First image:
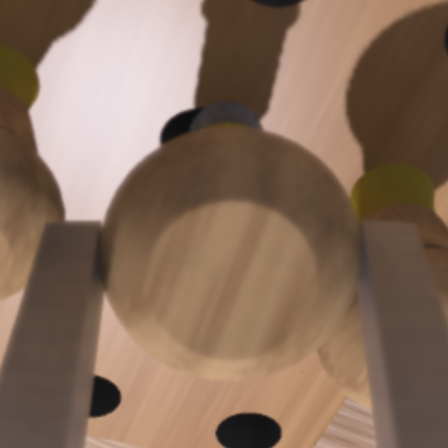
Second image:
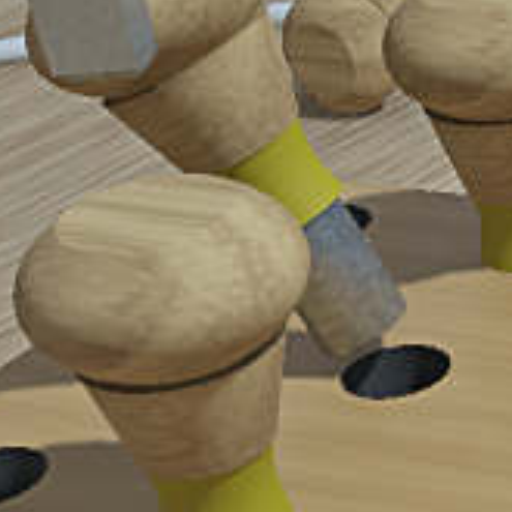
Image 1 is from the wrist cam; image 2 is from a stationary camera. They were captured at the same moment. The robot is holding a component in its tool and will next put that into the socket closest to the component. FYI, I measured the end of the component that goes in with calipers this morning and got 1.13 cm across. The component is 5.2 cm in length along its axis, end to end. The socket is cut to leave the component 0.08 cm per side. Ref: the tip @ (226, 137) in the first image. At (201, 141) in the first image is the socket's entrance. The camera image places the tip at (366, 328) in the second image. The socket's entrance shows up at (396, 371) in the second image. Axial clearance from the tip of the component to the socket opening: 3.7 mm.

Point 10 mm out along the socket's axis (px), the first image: (199, 184)
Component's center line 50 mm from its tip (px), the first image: (231, 274)
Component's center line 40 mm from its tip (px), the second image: (173, 36)
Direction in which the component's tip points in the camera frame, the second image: [0.45, 0.80, 0.39]
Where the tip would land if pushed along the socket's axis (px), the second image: (372, 356)
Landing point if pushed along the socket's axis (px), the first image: (226, 122)
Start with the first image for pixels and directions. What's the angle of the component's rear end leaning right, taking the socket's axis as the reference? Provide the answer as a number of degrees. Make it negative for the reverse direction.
0
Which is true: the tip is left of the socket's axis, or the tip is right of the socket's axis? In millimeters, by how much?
Right, 3.8 mm
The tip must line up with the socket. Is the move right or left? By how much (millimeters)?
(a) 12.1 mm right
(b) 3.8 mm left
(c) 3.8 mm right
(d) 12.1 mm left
b
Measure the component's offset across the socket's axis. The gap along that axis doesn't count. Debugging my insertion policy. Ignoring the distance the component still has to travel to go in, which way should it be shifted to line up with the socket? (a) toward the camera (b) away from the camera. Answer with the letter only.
b
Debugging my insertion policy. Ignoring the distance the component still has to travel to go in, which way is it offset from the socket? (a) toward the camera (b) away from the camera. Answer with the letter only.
a
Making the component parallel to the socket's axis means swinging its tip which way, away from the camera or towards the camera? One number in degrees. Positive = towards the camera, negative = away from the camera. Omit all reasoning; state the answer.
22
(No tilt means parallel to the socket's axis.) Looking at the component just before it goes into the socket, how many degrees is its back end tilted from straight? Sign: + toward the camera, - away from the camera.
+22°
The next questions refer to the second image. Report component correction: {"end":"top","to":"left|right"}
{"end":"top","to":"right"}
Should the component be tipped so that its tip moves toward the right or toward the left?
Its tip should move toward the left.
